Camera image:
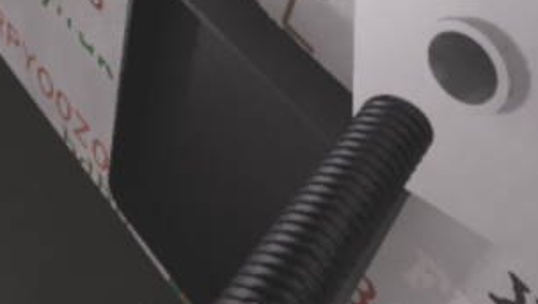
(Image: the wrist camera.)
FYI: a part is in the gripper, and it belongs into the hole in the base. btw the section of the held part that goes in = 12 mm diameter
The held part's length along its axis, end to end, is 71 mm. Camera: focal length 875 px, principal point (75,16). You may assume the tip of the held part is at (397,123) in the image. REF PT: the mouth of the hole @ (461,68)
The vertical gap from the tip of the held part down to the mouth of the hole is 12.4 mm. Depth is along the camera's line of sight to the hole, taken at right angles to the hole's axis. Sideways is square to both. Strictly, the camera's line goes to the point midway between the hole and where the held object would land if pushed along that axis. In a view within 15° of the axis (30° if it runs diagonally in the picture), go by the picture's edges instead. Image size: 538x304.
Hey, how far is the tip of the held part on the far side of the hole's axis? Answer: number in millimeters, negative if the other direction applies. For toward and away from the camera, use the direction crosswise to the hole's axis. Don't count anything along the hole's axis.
5.0

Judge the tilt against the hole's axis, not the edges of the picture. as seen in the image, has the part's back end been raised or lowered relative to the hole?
it's been lowered.

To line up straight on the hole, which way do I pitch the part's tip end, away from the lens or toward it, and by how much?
Toward the lens, 9°

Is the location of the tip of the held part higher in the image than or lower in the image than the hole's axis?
Lower
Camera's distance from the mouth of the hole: 15.1 cm
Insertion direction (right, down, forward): [0.84, -0.37, 0.40]
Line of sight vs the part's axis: 46°
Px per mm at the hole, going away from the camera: 4.6
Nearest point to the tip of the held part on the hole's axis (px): (407,100)
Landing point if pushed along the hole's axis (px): (450,91)
